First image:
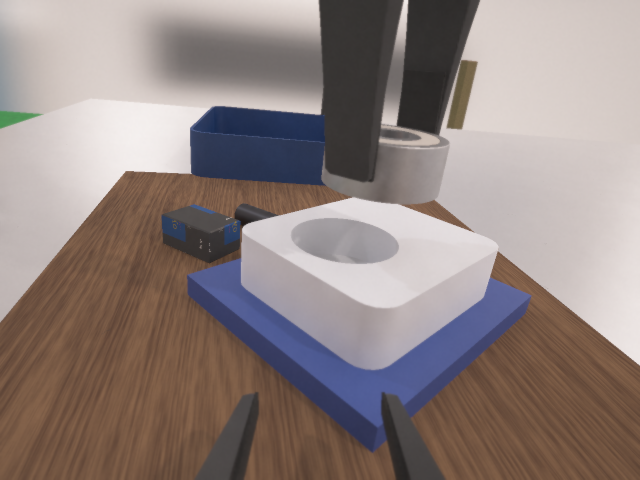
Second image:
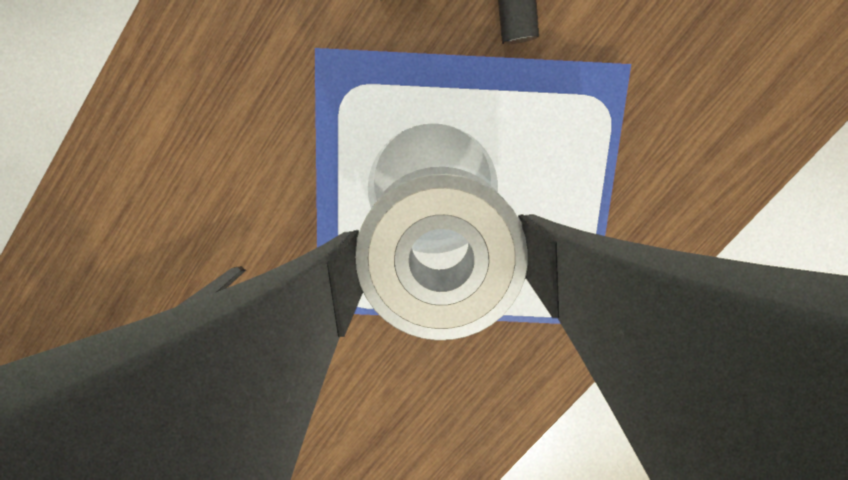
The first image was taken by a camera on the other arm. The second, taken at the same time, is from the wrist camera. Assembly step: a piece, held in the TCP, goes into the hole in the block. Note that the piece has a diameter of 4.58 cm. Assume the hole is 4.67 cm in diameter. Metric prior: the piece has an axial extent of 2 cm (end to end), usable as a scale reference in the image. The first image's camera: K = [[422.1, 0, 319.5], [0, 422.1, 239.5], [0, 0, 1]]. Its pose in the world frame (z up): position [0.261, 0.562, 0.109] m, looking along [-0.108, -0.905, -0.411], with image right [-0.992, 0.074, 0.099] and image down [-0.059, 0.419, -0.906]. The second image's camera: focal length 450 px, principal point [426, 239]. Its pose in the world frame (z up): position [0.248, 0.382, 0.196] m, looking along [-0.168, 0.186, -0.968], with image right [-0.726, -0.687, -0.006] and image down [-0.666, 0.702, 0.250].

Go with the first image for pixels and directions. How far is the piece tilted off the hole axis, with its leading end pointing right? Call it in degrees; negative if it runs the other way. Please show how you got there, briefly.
Leading end at [379, 184]
10 mm back along its center line: [383, 158]
If it were straight, that would be at [383, 158]
The difference has a component of 0.0 px left
At about 2.64 px/mm, that's 0.0 / 2.64 = 0.0 mm
Its tail end leans asin(0.0 / 10) = 0° that way
Answer: 0
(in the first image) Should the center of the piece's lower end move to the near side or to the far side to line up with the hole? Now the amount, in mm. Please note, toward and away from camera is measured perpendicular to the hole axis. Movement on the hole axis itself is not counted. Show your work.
Leading end at [379, 184], hole at [344, 238]
Gap along the axis ≈ 27.4 mm
Pushed straight in, it lands at [369, 246]
Its miss has a component of 4.8 px to the near side
Scale that way ≈ 0.96 px/mm
Offset = 4.8 / 0.96 = 5.0 mm
Answer: 5.0 mm to the far side
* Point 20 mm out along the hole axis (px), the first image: [350, 194]
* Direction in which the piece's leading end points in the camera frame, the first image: [-0.10, 0.91, 0.41]
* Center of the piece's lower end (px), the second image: [439, 242]
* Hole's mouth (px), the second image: [432, 190]
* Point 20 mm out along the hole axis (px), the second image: [433, 200]
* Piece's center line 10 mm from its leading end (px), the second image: [440, 251]
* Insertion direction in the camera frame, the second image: [0.01, -0.25, 0.97]
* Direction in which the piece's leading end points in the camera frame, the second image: [0.01, -0.25, 0.97]
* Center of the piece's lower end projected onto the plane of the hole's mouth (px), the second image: [438, 222]
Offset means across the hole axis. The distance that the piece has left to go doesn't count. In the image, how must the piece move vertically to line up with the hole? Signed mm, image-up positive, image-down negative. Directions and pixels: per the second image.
+11.7 mm
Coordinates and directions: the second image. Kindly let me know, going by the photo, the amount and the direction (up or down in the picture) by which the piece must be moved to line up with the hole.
Up, 11.7 mm
